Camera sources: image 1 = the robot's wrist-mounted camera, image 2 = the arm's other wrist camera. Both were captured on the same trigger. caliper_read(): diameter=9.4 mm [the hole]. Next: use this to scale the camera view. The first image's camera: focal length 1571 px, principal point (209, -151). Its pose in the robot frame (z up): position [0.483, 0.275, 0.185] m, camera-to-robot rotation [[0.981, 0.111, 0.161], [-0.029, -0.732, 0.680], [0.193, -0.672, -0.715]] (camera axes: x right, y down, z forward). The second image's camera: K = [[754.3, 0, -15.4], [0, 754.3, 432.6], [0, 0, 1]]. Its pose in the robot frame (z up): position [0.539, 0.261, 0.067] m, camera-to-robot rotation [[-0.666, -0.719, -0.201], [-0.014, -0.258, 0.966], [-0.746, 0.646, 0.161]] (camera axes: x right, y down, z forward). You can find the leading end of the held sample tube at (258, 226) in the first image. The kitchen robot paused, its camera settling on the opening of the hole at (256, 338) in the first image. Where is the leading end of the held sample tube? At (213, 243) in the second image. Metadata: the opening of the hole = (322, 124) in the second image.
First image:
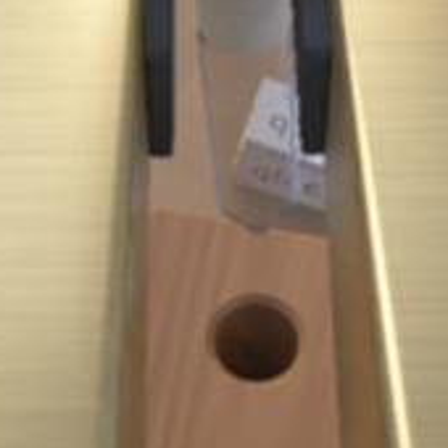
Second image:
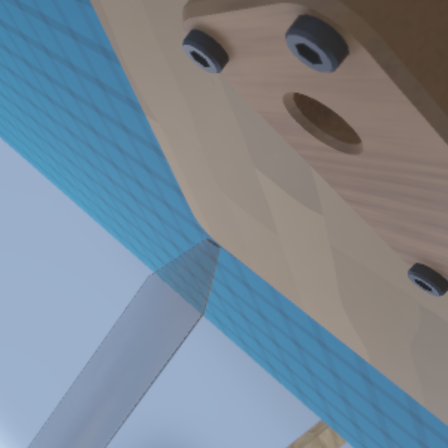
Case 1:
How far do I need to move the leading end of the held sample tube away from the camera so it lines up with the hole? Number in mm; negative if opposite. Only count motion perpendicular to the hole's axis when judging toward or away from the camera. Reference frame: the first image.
-3.4

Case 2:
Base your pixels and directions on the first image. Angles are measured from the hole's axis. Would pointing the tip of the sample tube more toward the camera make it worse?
No

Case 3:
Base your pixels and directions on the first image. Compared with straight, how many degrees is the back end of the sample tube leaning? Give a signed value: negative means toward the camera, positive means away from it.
-2.5°

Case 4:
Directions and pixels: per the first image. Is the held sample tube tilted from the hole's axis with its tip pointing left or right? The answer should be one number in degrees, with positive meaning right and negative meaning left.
3.1

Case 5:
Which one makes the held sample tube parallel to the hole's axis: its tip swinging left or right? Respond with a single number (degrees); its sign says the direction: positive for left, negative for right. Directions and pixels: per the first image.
3.1

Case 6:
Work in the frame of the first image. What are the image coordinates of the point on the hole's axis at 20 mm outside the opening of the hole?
(259, 238)

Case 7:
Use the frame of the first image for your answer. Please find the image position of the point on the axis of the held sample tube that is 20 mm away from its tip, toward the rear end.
(250, 116)

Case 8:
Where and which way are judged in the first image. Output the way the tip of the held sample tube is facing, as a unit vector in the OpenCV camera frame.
[0.06, 0.69, 0.73]

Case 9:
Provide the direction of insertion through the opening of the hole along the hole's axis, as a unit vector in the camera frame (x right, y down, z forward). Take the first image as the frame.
[0.01, 0.72, 0.70]

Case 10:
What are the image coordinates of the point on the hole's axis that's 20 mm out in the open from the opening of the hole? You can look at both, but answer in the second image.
(203, 268)

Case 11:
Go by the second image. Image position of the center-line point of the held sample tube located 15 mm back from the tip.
(140, 344)

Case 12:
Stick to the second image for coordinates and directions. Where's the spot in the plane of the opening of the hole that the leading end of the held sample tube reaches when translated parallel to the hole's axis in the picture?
(309, 125)

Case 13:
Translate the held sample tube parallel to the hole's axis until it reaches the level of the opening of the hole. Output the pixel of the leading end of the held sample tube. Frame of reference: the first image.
(256, 310)
